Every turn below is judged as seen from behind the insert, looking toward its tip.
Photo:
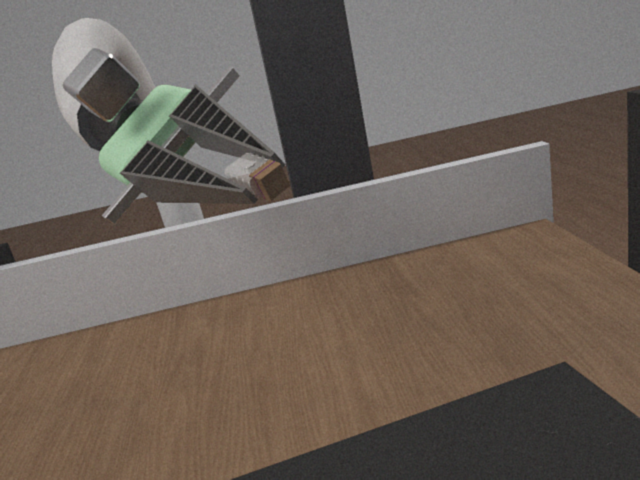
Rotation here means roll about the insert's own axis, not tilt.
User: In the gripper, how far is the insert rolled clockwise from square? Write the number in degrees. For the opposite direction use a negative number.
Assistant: -16
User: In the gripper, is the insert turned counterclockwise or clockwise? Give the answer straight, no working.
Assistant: counterclockwise
